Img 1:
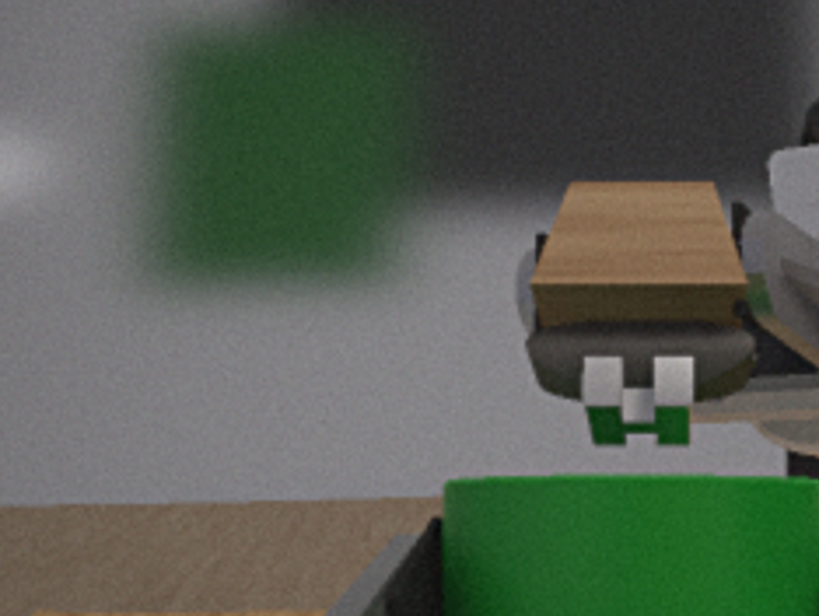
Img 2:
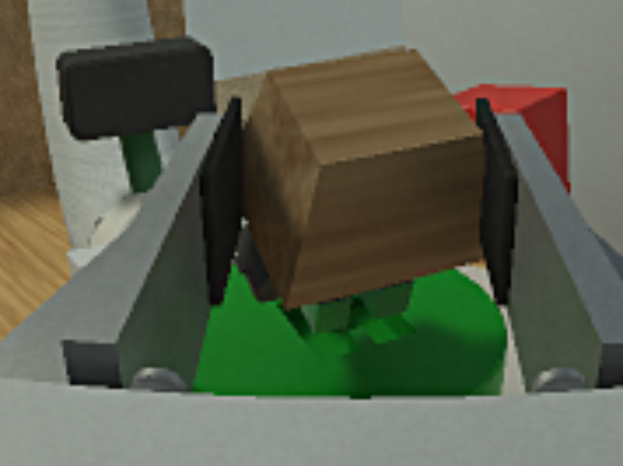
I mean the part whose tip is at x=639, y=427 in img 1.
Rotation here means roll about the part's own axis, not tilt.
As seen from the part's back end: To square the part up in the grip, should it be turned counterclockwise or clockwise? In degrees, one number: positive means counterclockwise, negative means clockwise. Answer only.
-23
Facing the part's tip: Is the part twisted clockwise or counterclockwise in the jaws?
Clockwise
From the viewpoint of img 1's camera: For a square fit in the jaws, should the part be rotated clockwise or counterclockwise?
Counterclockwise
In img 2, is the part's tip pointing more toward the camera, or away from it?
Away
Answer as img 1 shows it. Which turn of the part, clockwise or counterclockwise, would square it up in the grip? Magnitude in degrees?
Counterclockwise, 23°
